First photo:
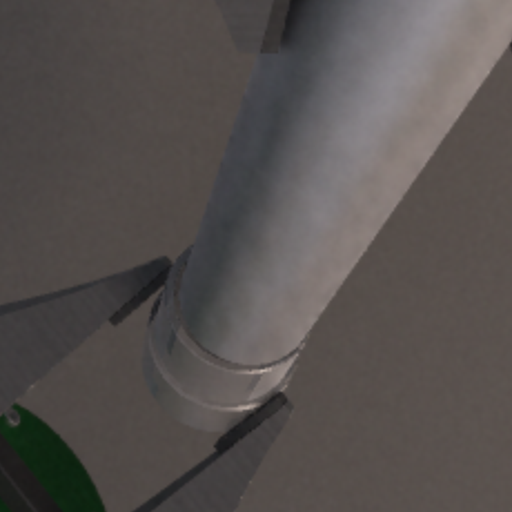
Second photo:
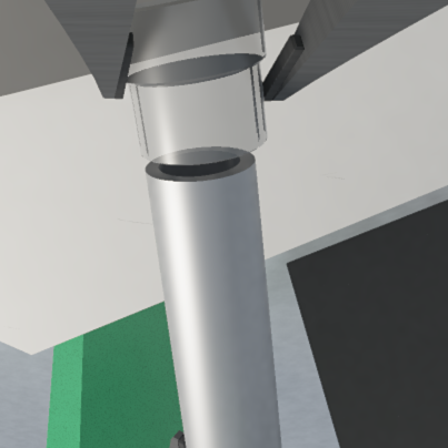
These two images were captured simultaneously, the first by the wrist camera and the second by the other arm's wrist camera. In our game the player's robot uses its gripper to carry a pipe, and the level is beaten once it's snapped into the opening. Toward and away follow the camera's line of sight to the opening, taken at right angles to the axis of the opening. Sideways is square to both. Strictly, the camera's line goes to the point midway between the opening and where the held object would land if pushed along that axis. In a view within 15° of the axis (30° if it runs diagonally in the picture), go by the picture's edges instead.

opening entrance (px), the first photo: (240, 299)
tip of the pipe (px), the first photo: (246, 299)
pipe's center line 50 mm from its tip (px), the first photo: (303, 184)
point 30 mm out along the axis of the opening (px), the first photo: (269, 233)
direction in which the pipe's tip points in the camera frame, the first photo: [-0.08, 0.50, 0.86]
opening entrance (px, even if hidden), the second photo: (201, 143)
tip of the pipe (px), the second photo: (198, 162)
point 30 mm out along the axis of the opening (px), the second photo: (215, 248)
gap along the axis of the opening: 0.46 cm
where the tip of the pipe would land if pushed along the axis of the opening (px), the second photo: (196, 145)
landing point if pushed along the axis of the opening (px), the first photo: (242, 308)
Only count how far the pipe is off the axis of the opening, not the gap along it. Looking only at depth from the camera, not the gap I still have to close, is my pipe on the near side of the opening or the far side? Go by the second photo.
It's on the near side.
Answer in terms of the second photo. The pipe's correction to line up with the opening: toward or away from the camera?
Away
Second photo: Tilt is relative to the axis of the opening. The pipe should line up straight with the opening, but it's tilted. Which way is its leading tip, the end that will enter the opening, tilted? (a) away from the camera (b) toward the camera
a
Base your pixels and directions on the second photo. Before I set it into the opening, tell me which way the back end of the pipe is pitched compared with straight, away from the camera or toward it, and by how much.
Toward the camera by 2°
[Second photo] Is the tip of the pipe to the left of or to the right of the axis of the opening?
left
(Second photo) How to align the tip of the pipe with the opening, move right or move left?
right
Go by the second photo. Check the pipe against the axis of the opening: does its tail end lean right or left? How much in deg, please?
left, 1°
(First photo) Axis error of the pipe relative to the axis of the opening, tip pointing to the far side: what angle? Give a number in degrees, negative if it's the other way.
+2
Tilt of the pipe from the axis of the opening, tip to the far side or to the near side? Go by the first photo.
far side
